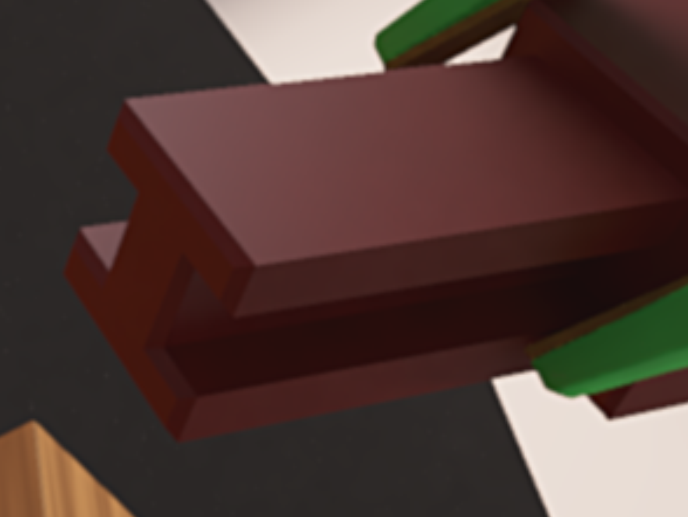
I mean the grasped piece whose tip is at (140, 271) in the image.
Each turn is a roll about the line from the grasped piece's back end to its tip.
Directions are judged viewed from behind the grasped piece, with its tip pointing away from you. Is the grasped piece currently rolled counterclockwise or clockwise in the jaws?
Clockwise

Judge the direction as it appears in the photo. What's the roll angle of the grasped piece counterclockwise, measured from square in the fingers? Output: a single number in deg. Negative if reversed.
18

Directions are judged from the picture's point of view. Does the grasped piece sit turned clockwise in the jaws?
No
